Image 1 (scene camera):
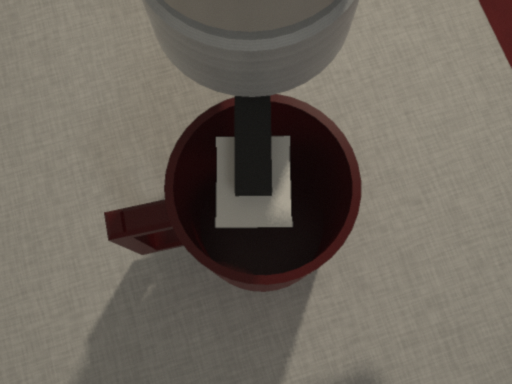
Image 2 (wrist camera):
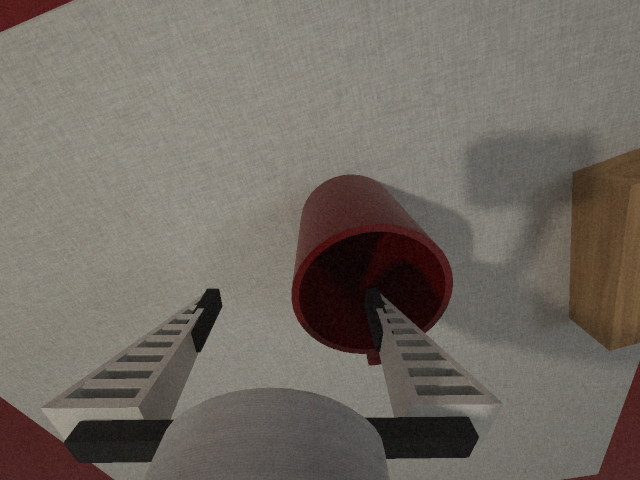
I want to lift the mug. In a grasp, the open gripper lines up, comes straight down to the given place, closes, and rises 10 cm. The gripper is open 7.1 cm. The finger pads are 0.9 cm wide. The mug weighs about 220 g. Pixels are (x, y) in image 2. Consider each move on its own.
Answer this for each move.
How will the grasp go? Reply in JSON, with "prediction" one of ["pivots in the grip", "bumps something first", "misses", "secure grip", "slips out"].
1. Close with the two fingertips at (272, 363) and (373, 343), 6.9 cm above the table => {"prediction": "bumps something first"}
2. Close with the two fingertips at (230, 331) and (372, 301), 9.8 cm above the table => {"prediction": "misses"}
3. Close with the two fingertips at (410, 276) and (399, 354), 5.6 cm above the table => {"prediction": "bumps something first"}
